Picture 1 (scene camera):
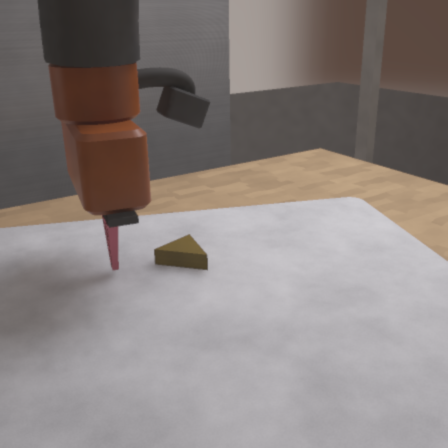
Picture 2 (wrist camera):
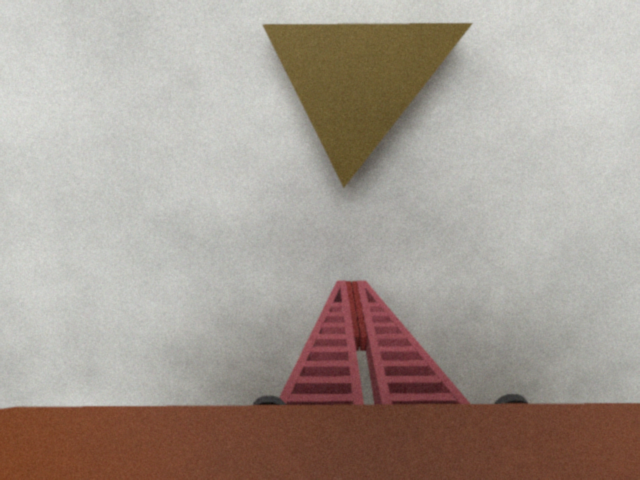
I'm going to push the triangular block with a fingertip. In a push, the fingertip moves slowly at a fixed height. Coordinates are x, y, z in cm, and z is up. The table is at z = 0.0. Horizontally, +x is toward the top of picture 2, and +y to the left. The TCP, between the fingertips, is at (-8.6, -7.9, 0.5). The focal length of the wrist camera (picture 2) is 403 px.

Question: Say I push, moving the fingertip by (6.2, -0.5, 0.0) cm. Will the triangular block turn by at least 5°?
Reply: No.

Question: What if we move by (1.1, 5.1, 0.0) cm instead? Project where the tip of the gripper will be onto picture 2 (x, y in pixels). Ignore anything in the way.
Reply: (181, 253)

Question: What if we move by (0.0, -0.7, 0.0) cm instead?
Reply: (373, 287)
